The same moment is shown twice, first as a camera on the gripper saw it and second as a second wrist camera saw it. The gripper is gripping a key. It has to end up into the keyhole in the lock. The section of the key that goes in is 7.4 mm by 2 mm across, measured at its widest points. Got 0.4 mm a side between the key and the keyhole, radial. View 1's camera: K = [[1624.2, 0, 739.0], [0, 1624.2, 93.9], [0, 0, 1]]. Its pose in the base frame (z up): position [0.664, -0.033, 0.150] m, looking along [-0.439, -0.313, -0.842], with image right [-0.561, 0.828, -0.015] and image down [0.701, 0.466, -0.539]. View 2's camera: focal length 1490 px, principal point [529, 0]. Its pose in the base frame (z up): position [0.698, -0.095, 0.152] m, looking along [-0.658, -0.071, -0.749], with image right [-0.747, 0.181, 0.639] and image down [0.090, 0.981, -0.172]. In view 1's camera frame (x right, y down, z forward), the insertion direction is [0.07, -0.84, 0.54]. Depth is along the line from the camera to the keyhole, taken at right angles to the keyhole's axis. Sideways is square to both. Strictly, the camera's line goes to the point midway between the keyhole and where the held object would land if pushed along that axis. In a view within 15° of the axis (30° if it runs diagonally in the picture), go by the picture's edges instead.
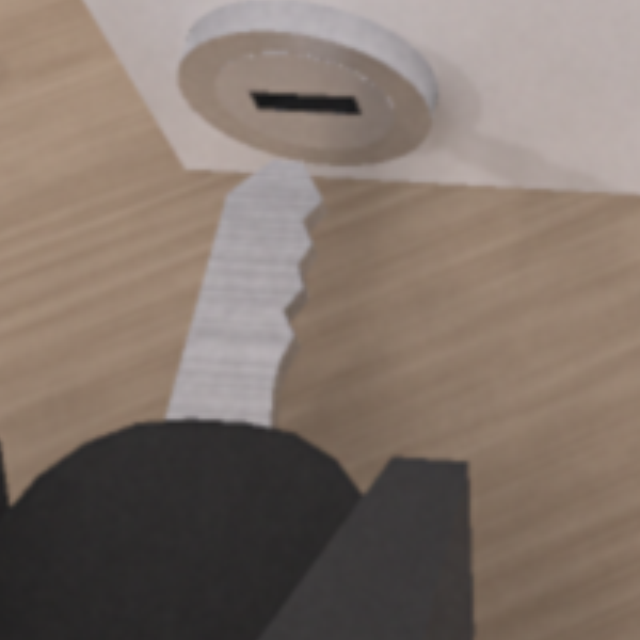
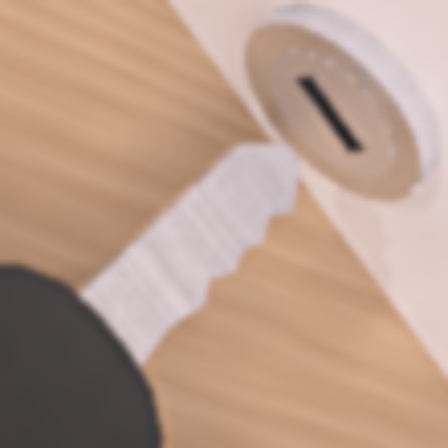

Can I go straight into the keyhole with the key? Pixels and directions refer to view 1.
Yes. It's lined up and straight, so guide it straight in.
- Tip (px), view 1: [290, 167]
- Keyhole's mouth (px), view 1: [305, 102]
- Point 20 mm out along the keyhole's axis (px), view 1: [243, 348]
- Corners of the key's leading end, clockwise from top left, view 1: [272, 160], [301, 161], [308, 175], [278, 173]
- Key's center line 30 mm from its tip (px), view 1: [186, 576]
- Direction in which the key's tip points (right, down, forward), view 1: [0.07, -0.84, 0.54]
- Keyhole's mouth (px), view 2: [330, 114]
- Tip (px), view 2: [286, 157]
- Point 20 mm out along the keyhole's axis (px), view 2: [161, 277]
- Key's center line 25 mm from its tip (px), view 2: [56, 380]
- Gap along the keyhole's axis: 5.6 mm
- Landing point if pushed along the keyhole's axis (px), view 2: [330, 115]
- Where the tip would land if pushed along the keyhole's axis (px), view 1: [306, 103]
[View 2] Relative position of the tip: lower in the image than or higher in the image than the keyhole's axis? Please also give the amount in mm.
Lower, 0.1 mm
